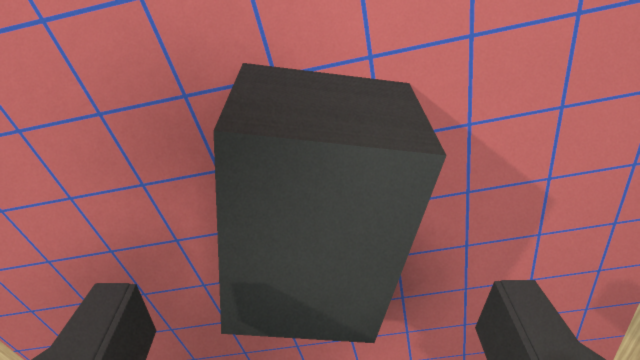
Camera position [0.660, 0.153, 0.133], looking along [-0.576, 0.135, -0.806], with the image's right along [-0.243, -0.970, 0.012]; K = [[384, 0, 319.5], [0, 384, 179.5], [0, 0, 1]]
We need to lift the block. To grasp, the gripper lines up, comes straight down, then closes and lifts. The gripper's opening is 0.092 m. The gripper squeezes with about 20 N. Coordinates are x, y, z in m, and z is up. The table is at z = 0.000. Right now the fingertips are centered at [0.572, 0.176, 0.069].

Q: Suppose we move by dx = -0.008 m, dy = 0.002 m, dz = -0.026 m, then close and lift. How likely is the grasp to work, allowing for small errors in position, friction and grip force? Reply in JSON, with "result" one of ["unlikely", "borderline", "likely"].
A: {"result": "likely"}
